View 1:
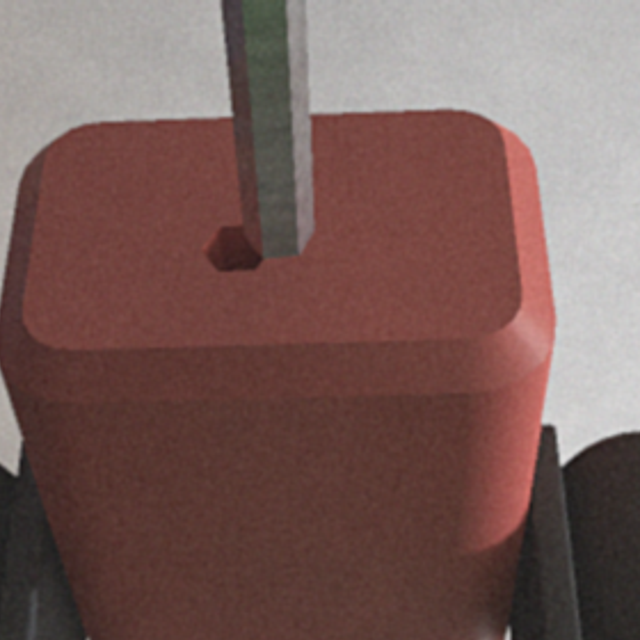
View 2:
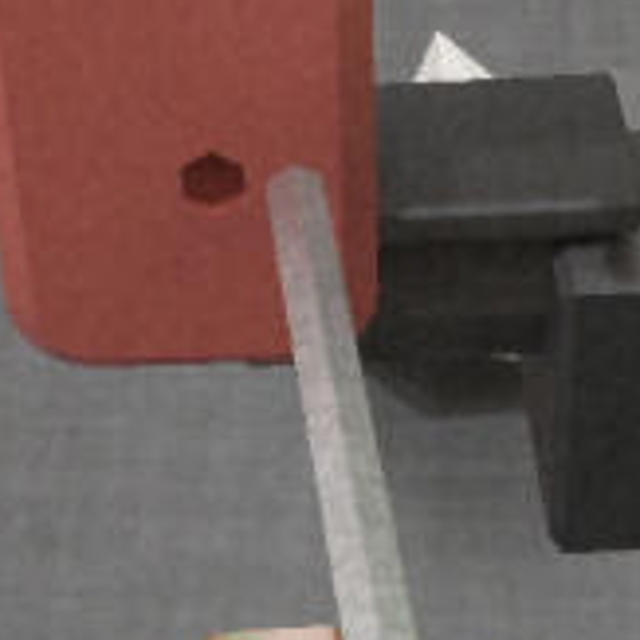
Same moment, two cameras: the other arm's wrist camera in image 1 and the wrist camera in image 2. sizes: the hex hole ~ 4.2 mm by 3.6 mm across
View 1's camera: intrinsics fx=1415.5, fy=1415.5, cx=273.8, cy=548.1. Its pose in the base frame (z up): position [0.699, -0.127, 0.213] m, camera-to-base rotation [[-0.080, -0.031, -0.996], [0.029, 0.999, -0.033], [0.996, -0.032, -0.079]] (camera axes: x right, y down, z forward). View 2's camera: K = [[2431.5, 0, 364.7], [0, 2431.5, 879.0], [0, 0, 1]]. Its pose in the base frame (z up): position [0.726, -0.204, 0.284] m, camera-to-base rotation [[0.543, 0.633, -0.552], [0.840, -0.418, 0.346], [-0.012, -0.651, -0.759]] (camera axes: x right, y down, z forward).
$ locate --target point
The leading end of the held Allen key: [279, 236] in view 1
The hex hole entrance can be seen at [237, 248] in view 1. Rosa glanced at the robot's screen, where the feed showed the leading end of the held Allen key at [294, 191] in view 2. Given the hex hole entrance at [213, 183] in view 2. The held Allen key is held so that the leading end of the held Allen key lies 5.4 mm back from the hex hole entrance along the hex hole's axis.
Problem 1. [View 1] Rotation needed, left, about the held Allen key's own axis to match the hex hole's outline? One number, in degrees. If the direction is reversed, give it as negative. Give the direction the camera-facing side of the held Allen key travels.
5
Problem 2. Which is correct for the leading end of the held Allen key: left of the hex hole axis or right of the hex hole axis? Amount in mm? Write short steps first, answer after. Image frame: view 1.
Tip at [279, 236], hex hole at [237, 248]
Gap along the axis ≈ 5.4 mm
Pushed straight in, it lands at [284, 308]
Its miss has a component of 41.4 px right
Scale that way ≈ 18.02 px/mm
Offset = 41.4 / 18.02 = 2.3 mm
=> 2.3 mm right
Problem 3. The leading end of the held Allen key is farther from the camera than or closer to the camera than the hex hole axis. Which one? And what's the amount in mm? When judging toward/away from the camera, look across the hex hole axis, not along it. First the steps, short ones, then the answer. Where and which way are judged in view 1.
View 1: tip at [279, 236], hex hole at [237, 248]
View 2: tip at [294, 191], hex hole at [213, 183]
Let g be the gap along the axis, d the offset away from view 1's camera, and s the offset to the right in view 1
s ≈ 2.3 mm
In view 1 it looks 0.4 mm out along the axis: 0.72 g + 0.7 d - 0.01 s = 0.4
In view 2 it looks 4.4 mm across the axis (right is positive): -0.98 d - 0.18 s = 4.4
Solving: g = 5.4 mm, d = -4.9 mm
=> 4.9 mm closer
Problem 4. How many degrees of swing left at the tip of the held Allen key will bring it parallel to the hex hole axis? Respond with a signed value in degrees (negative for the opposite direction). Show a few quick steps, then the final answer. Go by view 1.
Tip at [279, 236]
10 mm back along its center line: [269, 90]
If it were straight, that would be at [267, 74]
The difference has a component of 0.0 px left
At about 22.08 px/mm, that's 0.0 / 22.08 = 0.0 mm
Its rear end leans asin(0.0 / 10) = 0° that way
=> 0
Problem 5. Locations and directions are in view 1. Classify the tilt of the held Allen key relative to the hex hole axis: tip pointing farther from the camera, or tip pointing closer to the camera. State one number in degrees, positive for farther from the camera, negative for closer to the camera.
6
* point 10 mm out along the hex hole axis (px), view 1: [222, 104]
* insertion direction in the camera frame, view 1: [0.05, 0.55, 0.83]
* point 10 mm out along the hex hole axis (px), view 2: [209, 284]
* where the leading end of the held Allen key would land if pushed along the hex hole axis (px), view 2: [294, 138]
